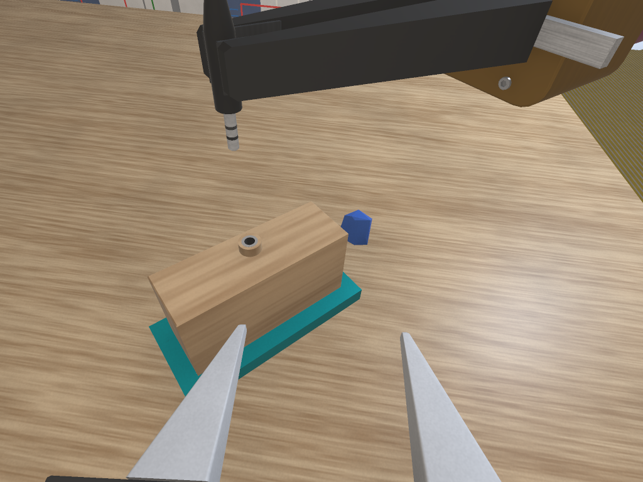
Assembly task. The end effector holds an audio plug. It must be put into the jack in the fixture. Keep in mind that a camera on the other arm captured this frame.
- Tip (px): [233, 148]
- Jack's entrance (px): [249, 241]
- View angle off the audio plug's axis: 56°
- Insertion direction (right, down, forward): [-0.05, 0.69, 0.72]
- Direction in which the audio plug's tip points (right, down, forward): [-0.07, 0.66, 0.75]
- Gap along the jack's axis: 39.3 mm
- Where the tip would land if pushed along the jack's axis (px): [245, 236]
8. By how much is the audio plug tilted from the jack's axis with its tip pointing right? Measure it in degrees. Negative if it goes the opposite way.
-1
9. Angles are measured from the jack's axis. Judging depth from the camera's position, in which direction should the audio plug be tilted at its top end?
Away from the camera's position
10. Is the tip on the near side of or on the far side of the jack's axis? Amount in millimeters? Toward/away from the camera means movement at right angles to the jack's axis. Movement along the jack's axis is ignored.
Far side, 3.0 mm
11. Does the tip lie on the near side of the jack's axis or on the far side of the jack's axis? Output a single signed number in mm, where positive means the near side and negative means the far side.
-3.0
